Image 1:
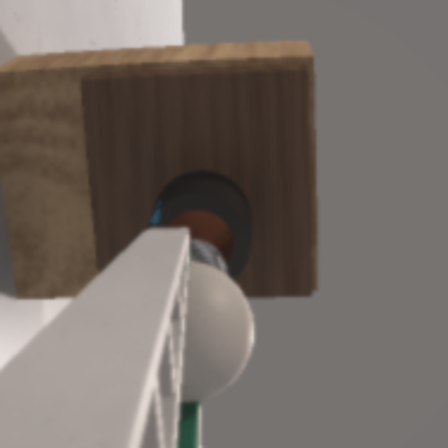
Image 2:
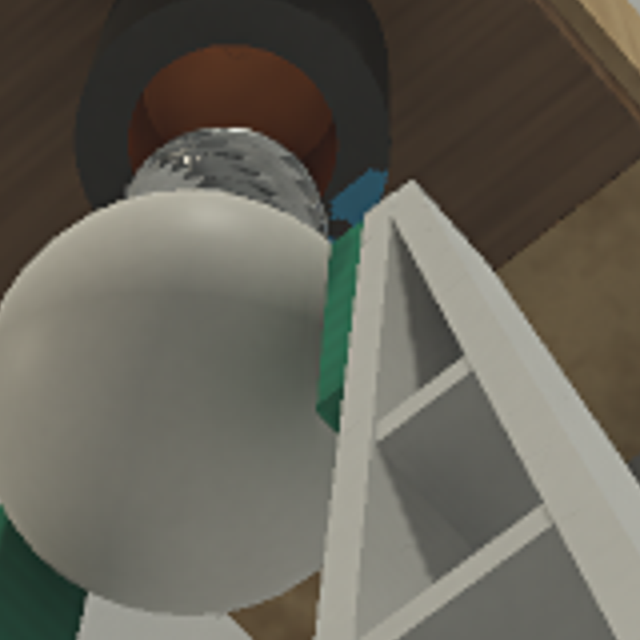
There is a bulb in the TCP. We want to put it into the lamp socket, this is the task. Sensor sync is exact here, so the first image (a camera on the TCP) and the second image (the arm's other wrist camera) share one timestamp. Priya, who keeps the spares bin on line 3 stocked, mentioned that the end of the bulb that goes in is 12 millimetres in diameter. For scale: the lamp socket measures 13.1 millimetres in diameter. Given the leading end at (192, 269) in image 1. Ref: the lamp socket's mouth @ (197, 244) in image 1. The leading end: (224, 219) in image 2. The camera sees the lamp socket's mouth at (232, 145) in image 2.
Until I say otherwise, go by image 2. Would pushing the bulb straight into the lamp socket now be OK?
Yes. It's lined up and straight, so guide it straight in.
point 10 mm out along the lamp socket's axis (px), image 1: (194, 263)
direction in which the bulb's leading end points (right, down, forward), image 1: [0.00, -0.33, 0.94]
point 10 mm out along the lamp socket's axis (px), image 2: (224, 201)
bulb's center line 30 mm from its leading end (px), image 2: (181, 444)
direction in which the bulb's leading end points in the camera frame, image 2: [0.00, -0.33, 0.94]
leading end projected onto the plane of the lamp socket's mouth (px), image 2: (234, 147)
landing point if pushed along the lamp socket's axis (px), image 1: (196, 244)

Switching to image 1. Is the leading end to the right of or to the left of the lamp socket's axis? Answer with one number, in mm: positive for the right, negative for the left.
-0.2
